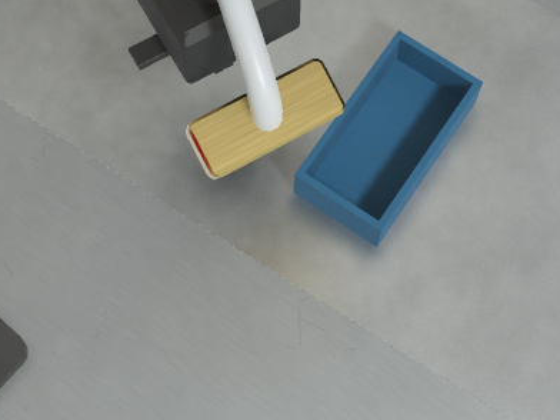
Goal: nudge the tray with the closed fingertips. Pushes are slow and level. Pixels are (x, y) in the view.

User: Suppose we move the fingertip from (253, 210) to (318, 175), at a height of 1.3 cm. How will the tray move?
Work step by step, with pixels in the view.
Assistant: In the view, it goes mostly right.
The center of mass is at (387, 139).
The push's line passes through the center of mass.
Pushing right, through the center of mass, slides it with almost no turn.
Answer: It slides along with almost no turn.
